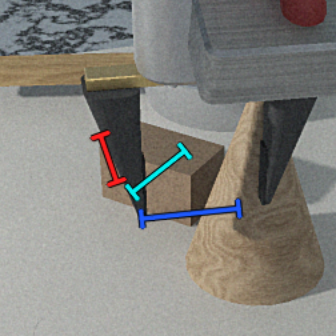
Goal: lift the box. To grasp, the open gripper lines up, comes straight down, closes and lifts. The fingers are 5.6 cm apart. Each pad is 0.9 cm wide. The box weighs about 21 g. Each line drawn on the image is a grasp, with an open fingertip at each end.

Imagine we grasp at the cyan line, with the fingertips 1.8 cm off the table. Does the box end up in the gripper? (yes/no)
yes
